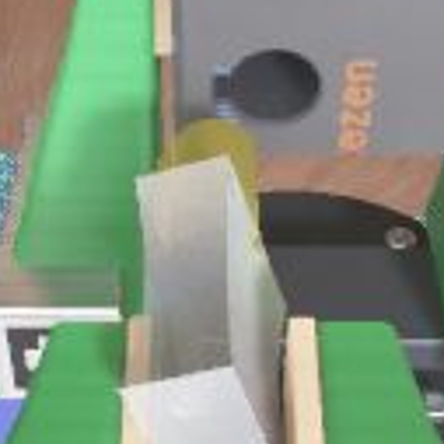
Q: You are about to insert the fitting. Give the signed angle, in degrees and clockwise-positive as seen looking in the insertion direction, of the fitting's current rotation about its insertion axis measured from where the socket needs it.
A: -18°
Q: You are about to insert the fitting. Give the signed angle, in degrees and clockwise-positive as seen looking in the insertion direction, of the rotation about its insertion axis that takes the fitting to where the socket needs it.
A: +18°
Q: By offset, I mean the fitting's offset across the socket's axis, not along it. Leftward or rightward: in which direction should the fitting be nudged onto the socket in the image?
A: Rightward
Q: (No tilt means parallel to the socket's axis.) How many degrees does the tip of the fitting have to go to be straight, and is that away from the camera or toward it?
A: 5°, toward the camera
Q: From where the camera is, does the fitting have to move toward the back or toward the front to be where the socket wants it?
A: front
